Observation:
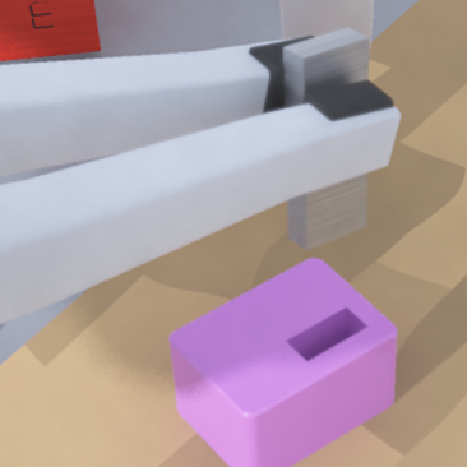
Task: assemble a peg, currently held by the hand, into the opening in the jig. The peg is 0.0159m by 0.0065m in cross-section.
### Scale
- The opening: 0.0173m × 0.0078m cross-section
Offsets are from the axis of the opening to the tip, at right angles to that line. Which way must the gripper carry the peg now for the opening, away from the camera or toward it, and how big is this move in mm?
Toward the camera, 3 mm.

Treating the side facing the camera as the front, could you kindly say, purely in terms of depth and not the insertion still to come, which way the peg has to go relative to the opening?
Toward the front

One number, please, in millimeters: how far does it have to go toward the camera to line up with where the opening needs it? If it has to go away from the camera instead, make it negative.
+3 mm

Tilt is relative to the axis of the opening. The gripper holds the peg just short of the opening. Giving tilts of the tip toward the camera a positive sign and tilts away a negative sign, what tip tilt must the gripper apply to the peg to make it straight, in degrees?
-13°
